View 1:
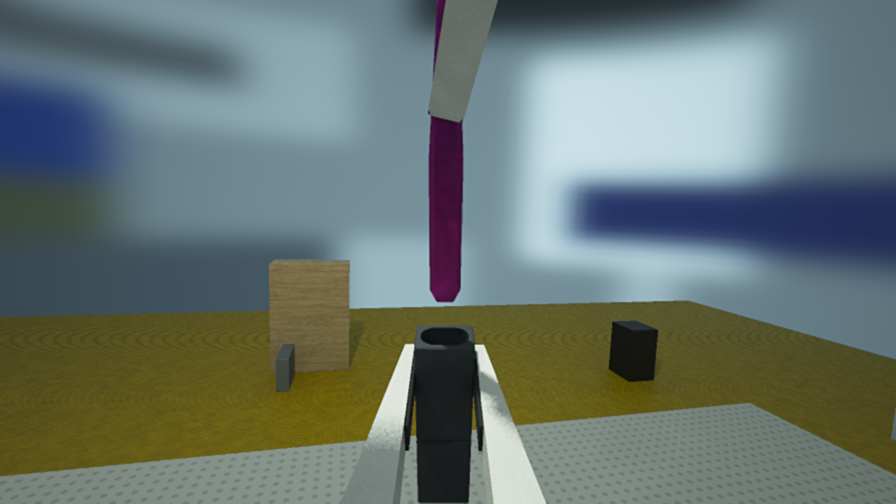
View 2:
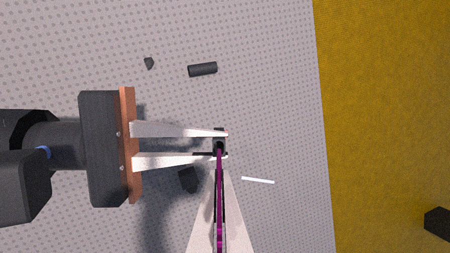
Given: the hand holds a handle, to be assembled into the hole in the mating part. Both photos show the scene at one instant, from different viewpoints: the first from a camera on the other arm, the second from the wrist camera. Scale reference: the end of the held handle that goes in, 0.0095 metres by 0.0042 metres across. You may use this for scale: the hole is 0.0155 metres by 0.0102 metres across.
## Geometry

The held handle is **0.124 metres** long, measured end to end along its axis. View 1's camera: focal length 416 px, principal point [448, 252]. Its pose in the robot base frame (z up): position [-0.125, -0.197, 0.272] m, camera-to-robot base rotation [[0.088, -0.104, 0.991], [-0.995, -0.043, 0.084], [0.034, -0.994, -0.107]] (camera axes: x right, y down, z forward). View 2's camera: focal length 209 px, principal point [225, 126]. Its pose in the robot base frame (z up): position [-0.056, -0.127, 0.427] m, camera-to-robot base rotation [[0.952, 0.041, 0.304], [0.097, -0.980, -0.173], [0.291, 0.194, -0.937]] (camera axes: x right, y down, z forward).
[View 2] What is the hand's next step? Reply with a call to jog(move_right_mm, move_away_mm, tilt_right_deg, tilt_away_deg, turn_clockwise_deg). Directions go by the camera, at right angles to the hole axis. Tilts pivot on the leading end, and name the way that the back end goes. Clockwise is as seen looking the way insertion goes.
jog(0.0, 0.0, 0, 0, 0)
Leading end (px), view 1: [444, 300]
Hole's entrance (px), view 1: [444, 336]
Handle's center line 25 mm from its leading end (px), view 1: [445, 222]
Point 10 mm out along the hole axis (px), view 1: [444, 308]
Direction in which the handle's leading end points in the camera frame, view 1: [-0.01, 0.93, 0.36]
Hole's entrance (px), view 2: [218, 148]
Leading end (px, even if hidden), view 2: [219, 152]
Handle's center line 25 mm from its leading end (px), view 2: [219, 160]
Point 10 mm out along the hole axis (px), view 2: [218, 151]
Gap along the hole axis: 12.6 mm
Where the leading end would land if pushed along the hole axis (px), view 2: [218, 148]
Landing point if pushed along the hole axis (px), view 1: [444, 336]
